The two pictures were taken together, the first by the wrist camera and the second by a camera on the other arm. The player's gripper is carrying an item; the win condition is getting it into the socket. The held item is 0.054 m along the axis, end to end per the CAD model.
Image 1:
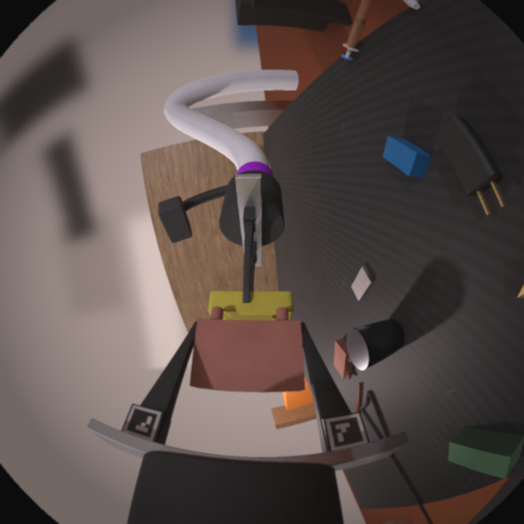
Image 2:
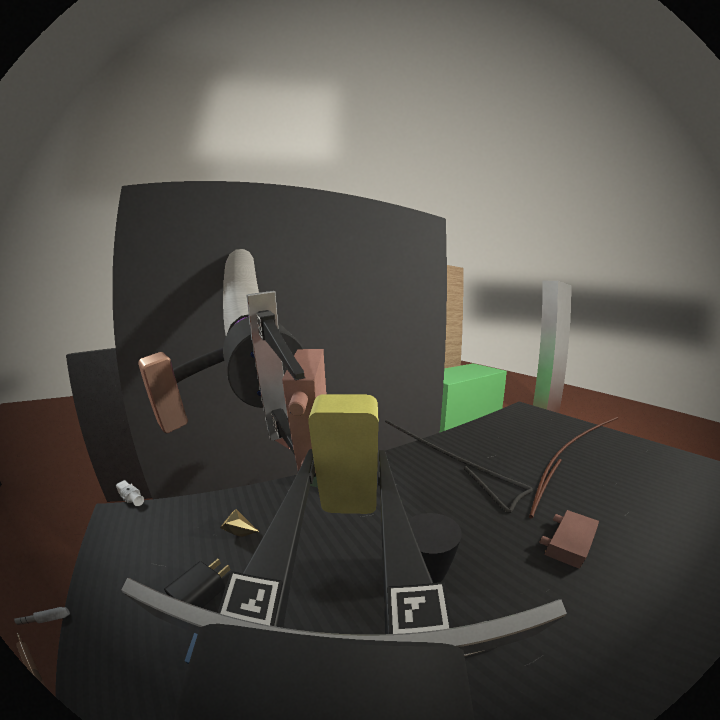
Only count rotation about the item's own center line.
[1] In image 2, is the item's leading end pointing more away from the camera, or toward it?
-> toward

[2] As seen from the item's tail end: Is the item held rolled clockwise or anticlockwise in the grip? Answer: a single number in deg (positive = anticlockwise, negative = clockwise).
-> 0.0
